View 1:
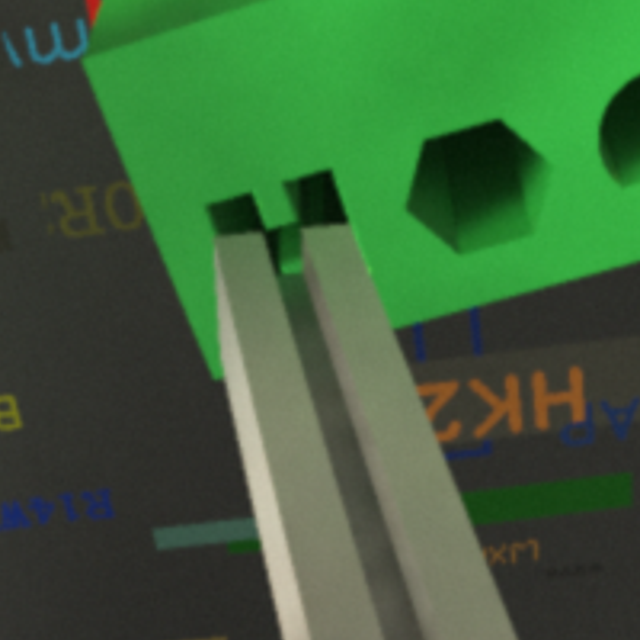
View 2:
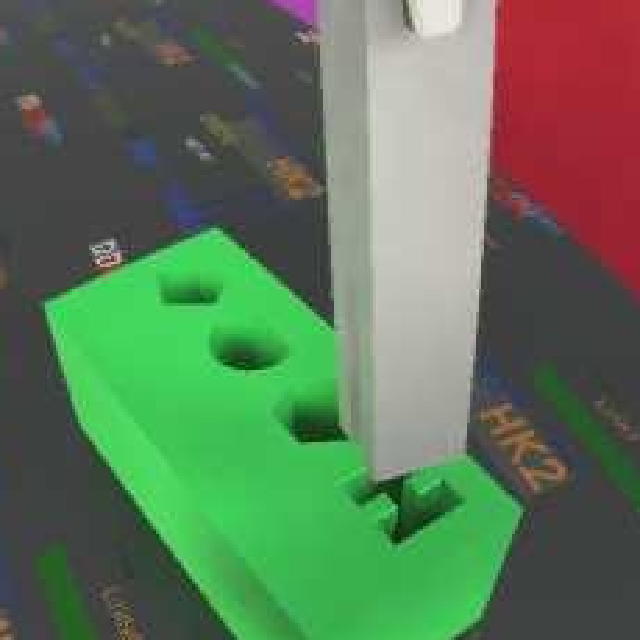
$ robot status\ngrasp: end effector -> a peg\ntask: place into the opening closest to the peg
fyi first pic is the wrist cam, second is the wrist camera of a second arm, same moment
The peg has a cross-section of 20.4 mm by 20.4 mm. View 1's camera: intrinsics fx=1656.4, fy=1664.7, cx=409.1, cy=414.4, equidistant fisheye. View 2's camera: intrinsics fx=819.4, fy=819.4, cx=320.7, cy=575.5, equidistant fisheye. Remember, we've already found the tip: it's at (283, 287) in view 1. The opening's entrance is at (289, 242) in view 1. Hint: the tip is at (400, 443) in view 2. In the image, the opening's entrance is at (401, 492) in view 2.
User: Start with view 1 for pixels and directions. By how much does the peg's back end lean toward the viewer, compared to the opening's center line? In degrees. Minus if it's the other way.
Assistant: 2
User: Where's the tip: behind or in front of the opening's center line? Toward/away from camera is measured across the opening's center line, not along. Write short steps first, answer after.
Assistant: View 1: tip at (283, 287), opening at (289, 242)
View 2: tip at (400, 443), opening at (401, 492)
Let g be the gap along the axis, d the offset away from view 1's camera, and s the offset to the right in view 1
s ≈ -0.8 mm
In view 1 it looks 6.8 mm out along the axis: 0.47 g + 0.88 d = 6.8
In view 2 it looks -1.9 mm across the axis (right is positive): 0.89 d - 0.46 s = -1.9
Solving: g = 19.2 mm, d = -2.5 mm
=> in front
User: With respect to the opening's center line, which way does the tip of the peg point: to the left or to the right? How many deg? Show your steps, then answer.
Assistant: Tip at (283, 287)
50 mm back along its center line: (339, 473)
If it were straight, that would be at (278, 484)
The difference has a component of 60.8 px to the right
At about 7.95 px/mm, that's 60.8 / 7.95 = 7.6 mm
Its back end leans asin(7.6 / 50) = 9° that way, so its tip points to the left
=> 9 degrees left
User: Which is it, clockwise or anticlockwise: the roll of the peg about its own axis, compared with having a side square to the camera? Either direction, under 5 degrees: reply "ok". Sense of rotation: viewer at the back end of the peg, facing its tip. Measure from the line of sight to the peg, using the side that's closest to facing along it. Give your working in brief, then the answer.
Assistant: Across its tip, its midline runs from (224, 293) to (341, 281)
Square to the camera, that would run from (226, 305) to (340, 270)
So it's rolled about 13° clockwise
=> clockwise
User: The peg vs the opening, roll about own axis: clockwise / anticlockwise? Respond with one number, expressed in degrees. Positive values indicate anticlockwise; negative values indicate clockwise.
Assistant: -17
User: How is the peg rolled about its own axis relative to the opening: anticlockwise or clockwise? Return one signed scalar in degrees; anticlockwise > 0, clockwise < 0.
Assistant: -17
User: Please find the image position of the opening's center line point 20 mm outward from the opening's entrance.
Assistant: (287, 304)
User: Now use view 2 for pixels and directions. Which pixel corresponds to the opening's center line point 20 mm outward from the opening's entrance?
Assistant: (410, 436)
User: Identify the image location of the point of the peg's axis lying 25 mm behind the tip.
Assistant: (402, 348)
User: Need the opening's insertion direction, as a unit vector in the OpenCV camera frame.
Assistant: [-0.02, 0.51, 0.86]
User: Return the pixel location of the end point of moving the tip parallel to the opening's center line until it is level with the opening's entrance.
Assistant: (392, 496)
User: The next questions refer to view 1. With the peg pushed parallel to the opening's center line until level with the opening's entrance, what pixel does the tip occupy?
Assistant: (284, 228)
